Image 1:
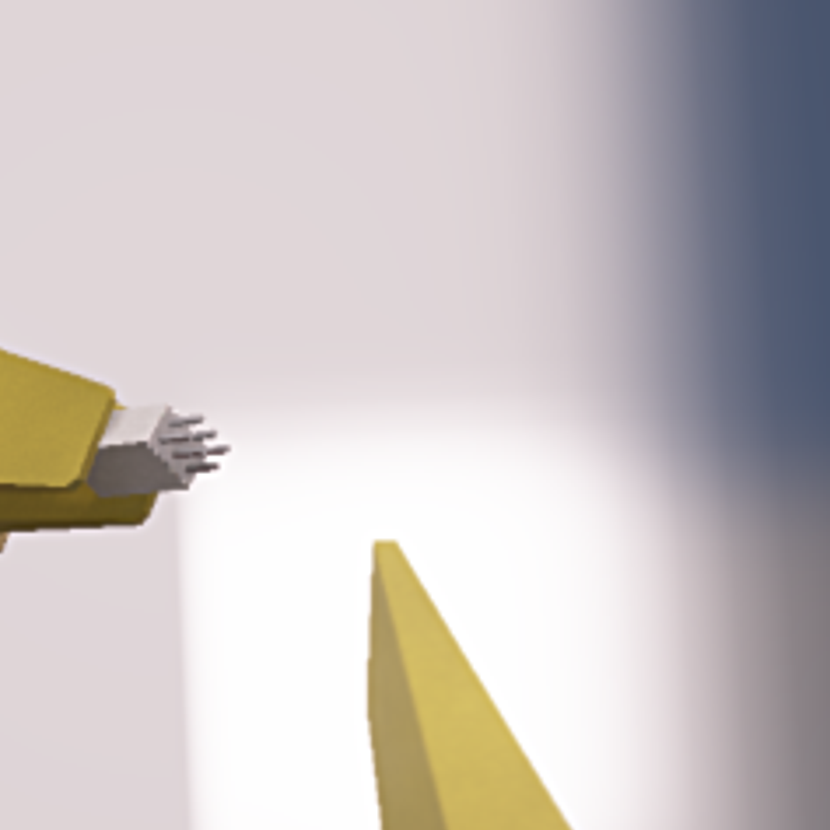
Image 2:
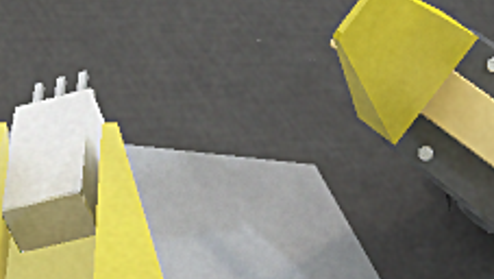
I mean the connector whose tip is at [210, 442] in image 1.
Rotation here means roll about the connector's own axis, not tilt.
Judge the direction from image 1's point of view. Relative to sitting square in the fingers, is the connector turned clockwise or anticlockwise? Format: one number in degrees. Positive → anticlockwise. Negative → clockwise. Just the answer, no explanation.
-18.6
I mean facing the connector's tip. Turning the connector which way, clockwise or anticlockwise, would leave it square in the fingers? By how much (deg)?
anticlockwise, 18.6 degrees
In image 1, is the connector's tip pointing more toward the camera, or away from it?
toward
